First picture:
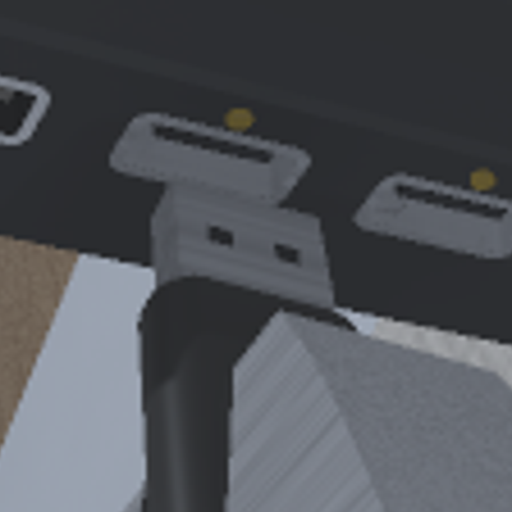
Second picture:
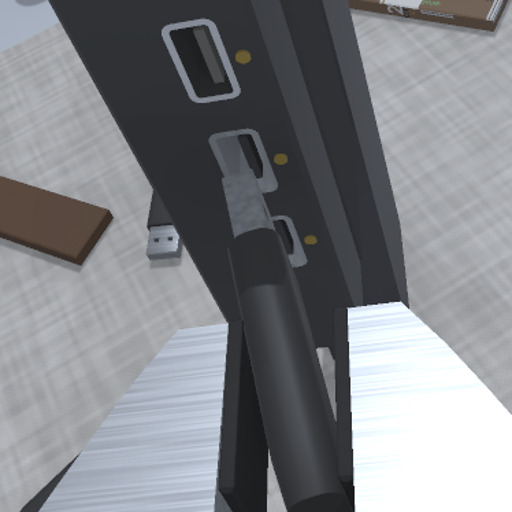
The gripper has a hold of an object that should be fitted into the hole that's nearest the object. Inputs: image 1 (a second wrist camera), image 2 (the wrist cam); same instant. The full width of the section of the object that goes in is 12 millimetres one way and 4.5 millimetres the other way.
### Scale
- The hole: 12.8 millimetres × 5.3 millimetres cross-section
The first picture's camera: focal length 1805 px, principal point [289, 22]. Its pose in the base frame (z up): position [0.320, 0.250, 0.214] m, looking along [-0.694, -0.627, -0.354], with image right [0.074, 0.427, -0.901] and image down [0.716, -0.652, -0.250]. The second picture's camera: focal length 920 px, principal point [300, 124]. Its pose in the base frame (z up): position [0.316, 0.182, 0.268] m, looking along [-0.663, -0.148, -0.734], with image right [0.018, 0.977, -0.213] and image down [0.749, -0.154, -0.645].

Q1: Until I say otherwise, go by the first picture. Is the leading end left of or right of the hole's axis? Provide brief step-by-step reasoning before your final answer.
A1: Leading end at [235, 218], hole at [210, 160]
Gap along the axis ≈ 5.3 mm
Pushed straight in, it lands at [231, 164]
Its miss has a component of 20.8 px right
Scale that way ≈ 13.03 px/mm
Offset = 20.8 / 13.03 = 1.6 mm
Answer: Right

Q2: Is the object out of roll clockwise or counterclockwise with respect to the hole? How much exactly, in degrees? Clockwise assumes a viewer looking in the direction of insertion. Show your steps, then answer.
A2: Across its leading end, its midline runs from [160, 197] to [307, 238]
Matched to the hole, that would run from [160, 197] to [307, 238]
So it's rolled about 0°
Answer: 0°

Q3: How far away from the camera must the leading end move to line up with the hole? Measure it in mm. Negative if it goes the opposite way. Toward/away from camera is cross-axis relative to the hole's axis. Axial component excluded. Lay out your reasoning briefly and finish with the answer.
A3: The first picture: leading end at [235, 218], hole at [210, 160]
The second picture: leading end at [247, 199], hole at [244, 163]
Let g be the gap along the axis, d the offset away from the first picture's camera, and s the offset to the right in the first picture
s ≈ 1.6 mm
In the first picture it looks 4.5 mm out along the axis: 0.77 g + 0.64 d = 4.5
In the second picture it looks 0.6 mm across the axis (right is positive): -0.74 d + 0.67 s = 0.6
Solving: g = 5.3 mm, d = 0.6 mm
Answer: -0.6

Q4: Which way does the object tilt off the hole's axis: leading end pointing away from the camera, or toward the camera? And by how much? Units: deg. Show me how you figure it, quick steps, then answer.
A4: If it were straight, the object would be seen about 52° from end-on
It's seen about 39° from end-on
Its rear end leans 52 - 39 = 13° toward the camera, so its leading end points away from the camera
Answer: Away, 13°
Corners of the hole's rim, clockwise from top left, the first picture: [145, 120], [300, 158], [271, 198], [119, 162]
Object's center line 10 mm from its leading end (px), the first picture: [246, 307]
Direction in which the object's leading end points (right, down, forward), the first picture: [-0.11, -0.54, 0.83]
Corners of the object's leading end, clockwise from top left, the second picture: [220, 177], [251, 167], [272, 220], [243, 230]
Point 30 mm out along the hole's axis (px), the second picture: [238, 352]
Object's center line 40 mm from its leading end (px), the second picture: [309, 457]
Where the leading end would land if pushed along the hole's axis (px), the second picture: [248, 170]

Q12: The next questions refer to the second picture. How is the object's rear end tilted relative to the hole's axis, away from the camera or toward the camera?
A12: Toward
